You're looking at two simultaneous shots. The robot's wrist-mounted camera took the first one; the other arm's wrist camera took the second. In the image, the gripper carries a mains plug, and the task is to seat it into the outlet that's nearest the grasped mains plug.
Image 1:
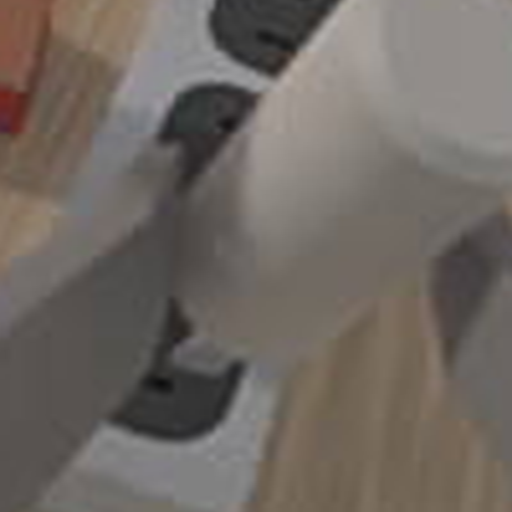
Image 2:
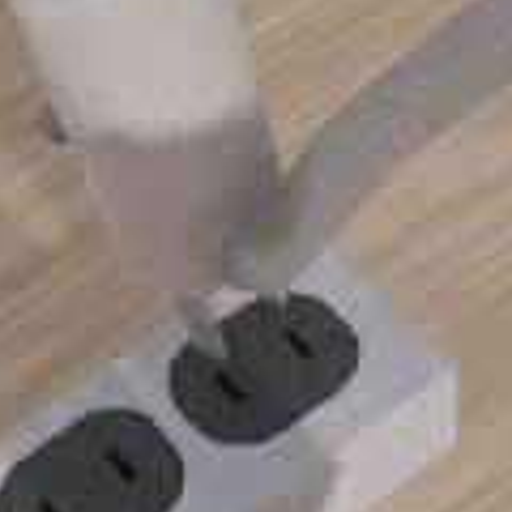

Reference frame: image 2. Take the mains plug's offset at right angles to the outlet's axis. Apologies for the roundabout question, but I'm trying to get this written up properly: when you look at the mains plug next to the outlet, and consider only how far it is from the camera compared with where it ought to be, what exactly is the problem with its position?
It's too far from the camera
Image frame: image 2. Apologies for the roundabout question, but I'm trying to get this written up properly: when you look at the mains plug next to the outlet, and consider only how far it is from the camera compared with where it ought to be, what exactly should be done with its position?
Move it closer to the camera
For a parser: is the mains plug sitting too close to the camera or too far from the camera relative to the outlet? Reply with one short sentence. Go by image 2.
It is too far from the camera.
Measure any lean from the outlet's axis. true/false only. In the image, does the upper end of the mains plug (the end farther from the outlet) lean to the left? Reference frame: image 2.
true
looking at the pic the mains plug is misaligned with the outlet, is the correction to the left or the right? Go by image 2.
to the right
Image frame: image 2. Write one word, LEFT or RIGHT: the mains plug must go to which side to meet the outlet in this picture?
RIGHT
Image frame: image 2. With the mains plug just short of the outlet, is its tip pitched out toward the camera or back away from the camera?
Out toward the camera
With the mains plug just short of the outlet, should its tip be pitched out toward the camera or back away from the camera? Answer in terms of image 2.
Back away from the camera
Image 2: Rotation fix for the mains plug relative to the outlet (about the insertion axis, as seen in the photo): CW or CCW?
CW
